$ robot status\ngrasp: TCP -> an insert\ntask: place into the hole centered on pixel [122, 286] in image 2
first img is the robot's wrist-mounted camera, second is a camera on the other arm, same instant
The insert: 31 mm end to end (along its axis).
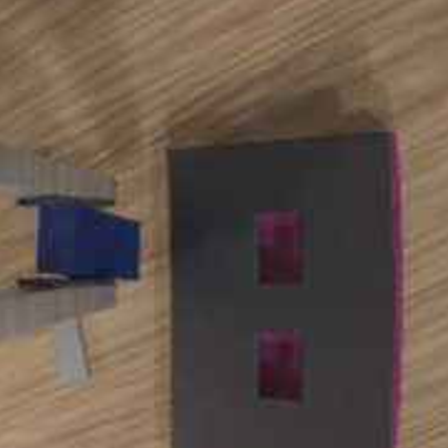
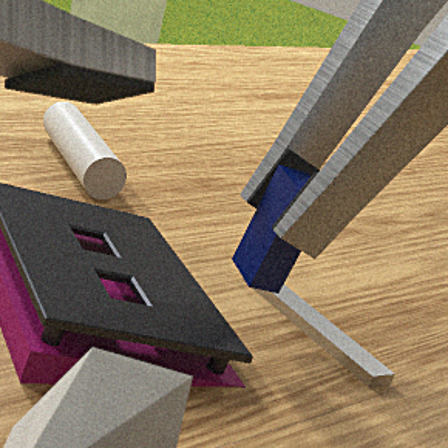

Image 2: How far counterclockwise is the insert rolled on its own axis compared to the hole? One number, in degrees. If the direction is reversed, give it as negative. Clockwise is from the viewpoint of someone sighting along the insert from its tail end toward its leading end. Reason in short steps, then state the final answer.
Across its leading end, its midline runs from (240, 272) to (269, 279)
Matched to the hole, that would run from (240, 273) to (268, 279)
So it's rolled about 1° clockwise
Final answer: -1
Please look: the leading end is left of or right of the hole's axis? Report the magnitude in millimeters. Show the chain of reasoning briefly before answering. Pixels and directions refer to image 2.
Leading end at (254, 276), hole at (122, 286)
Gap along the axis ≈ 11.2 mm
Pushed straight in, it lands at (239, 310)
Its miss has a component of 116.4 px right
Scale that way ≈ 3.62 px/mm
Offset = 116.4 / 3.62 = 32.2 mm
Final answer: 32.2 mm right
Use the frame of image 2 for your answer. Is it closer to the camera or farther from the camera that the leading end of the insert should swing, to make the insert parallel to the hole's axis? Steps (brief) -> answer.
If it were straight, the insert would be seen about 72° from end-on
It's seen about 67° from end-on
Its tail end leans 72 - 67 = 5° closer to the camera, so its leading end points farther from the camera
Final answer: closer
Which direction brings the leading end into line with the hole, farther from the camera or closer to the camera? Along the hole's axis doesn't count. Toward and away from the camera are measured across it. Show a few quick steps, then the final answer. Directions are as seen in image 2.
Image 2: leading end at (254, 276), hole at (122, 286)
Image 1: leading end at (123, 251), hole at (278, 247)
Let g be the gap along the axis, d the offset away from image 2's camera, and s the offset to the right in image 2
s ≈ 32.2 mm
In image 2 it looks 16.5 mm out along the axis: 0.93 g + 0.37 d - 0.02 s = 16.5
In image 1 it looks 1.3 mm across the axis (down is positive): 0.88 d - 0.47 s = 1.3
Solving: g = 11.0 mm, d = 18.7 mm
Final answer: closer
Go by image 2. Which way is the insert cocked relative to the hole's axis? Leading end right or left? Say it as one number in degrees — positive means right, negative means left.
-2
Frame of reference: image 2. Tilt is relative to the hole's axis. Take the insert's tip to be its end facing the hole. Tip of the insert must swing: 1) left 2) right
2
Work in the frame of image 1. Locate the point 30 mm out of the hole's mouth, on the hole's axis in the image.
(241, 247)
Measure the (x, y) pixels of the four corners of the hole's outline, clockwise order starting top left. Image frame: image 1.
(256, 215), (298, 213), (300, 280), (257, 280)
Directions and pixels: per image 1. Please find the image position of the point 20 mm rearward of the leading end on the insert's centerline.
(82, 243)
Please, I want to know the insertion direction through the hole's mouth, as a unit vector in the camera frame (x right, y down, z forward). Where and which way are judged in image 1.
[0.54, 0.00, 0.84]
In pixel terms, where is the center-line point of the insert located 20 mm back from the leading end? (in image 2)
(286, 215)
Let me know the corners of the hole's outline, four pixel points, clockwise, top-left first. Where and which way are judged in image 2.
(96, 269), (131, 276), (149, 304), (112, 297)
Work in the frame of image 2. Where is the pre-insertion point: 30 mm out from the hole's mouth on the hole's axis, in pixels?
(162, 186)
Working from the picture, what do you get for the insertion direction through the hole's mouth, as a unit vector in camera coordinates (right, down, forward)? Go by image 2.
[-0.33, 0.86, 0.38]
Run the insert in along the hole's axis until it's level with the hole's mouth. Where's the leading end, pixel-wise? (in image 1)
(143, 251)
